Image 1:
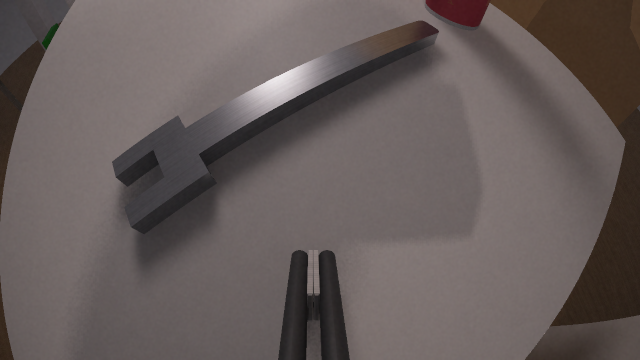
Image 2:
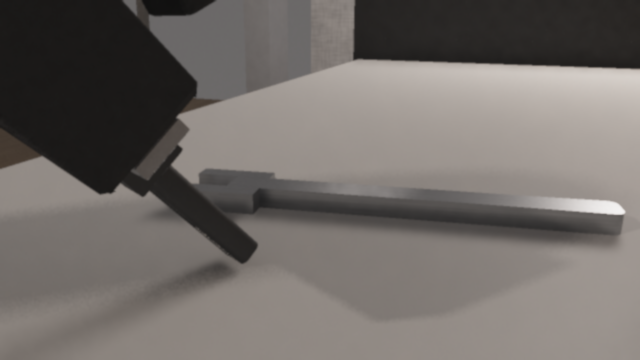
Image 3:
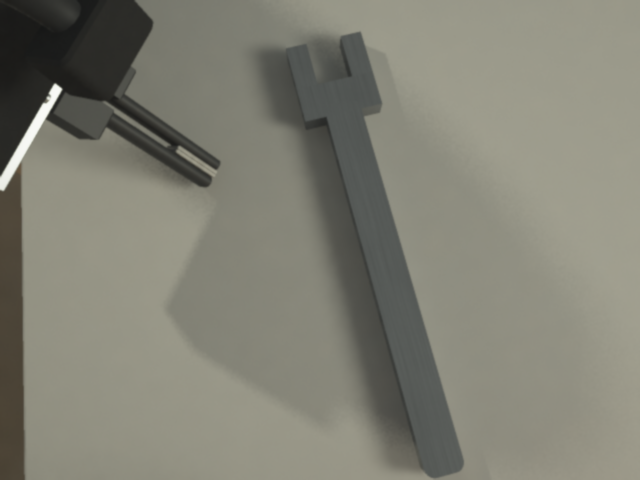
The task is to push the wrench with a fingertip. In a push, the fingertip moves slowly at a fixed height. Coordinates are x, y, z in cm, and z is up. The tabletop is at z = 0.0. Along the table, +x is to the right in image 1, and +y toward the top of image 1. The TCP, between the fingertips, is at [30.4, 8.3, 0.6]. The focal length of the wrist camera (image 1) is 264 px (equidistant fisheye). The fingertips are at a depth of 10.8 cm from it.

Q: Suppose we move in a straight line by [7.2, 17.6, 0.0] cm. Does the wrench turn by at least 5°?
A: Yes
